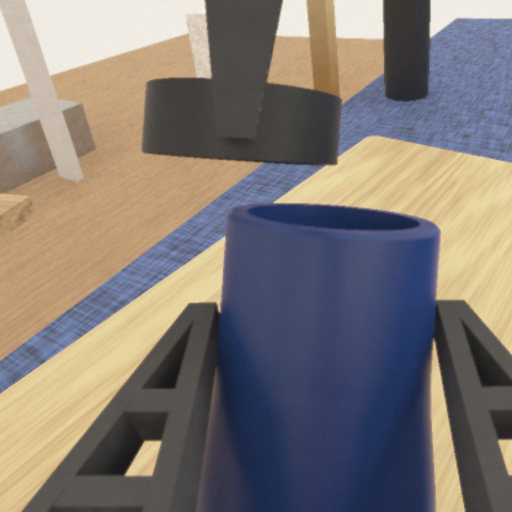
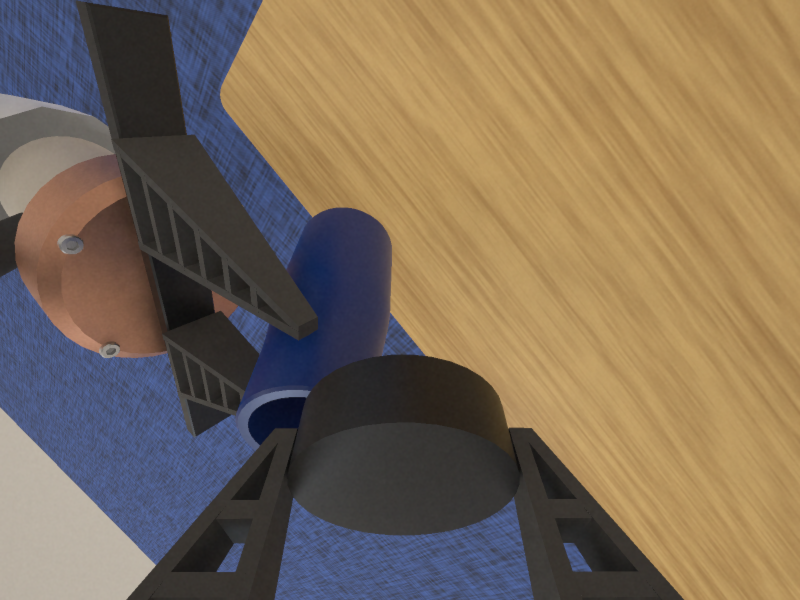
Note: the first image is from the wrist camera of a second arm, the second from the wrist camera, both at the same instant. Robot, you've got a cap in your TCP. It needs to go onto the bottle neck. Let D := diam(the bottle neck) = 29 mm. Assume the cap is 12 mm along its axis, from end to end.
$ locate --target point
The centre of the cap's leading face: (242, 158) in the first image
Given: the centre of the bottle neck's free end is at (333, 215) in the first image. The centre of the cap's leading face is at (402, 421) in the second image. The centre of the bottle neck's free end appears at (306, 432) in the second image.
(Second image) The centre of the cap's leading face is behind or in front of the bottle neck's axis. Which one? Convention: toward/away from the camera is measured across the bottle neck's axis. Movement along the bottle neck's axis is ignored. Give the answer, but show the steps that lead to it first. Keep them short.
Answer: The second image: leading end at (402, 421), bottle neck at (306, 432)
The first image: leading end at (242, 158), bottle neck at (333, 215)
Let g be the gap along the axis, d the offset away from the second image's camera, and s the offset to the right in the second image
s ≈ 17.6 mm
In the second image it looks -4.1 mm out along the axis: 0.85 g + 0.52 d - 0.06 s = -4.1
In the first image it looks -16.7 mm across the axis (right is positive): 1.0 d - 0.02 s = -16.7
Solving: g = 6.4 mm, d = -16.3 mm
So: In front

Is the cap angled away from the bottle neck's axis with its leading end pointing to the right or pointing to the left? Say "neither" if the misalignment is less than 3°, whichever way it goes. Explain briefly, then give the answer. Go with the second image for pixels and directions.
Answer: Leading end at (402, 421)
10 mm back along its center line: (403, 479)
If it were straight, that would be at (403, 479)
The difference has a component of 0.0 px to the left
At about 6.57 px/mm, that's 0.0 / 6.57 = 0.0 mm
Its rear end leans asin(0.0 / 10) = 0° that way
So: neither
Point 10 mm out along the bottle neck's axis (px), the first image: (338, 143)
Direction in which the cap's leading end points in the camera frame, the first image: [-0.07, 1.00, 0.00]
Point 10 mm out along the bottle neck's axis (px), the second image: (296, 480)
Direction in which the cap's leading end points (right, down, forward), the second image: [0.00, -0.62, 0.79]
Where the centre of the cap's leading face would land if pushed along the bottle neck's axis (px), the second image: (402, 390)
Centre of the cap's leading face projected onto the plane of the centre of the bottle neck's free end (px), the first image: (239, 195)

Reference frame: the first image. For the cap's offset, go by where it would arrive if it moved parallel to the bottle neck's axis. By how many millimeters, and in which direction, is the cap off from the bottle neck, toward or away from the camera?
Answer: 19.1 mm away from the camera
